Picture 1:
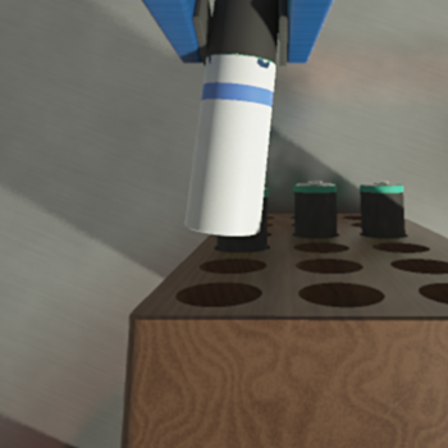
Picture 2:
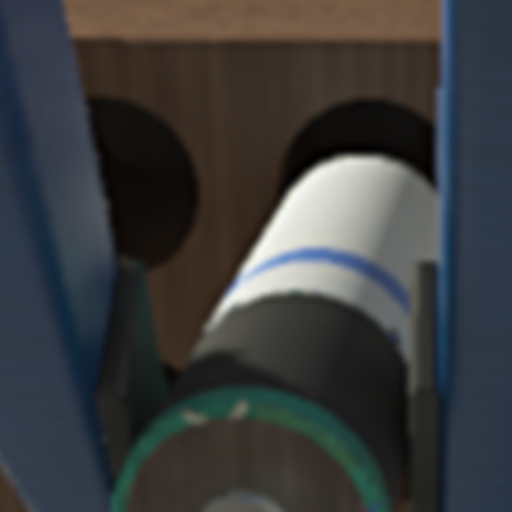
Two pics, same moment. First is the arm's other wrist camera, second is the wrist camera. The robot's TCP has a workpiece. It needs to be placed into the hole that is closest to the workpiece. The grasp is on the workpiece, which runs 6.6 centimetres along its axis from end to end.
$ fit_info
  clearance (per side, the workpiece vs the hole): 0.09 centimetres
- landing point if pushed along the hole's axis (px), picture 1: (220, 291)
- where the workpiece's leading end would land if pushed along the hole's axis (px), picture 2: (370, 208)
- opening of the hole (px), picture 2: (370, 191)
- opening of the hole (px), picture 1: (219, 293)
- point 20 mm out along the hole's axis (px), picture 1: (221, 204)
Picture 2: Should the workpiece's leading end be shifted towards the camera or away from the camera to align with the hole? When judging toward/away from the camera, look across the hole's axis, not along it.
towards
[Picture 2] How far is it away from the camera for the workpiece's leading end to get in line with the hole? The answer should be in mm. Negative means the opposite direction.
-2
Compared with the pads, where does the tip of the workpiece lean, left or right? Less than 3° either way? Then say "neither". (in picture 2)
right
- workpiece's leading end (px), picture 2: (366, 246)
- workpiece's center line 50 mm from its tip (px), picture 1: (244, 33)
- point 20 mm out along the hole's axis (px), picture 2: (364, 246)
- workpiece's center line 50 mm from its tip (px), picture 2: (285, 442)
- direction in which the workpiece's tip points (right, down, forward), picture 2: [0.09, -0.46, 0.88]
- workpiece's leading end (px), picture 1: (222, 229)
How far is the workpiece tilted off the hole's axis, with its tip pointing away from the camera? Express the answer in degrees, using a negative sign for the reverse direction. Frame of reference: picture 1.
1
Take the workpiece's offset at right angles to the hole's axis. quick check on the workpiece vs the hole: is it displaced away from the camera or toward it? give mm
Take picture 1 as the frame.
away from the camera, 2 mm
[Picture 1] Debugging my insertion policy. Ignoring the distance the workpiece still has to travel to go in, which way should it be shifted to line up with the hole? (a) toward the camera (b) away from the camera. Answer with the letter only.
a
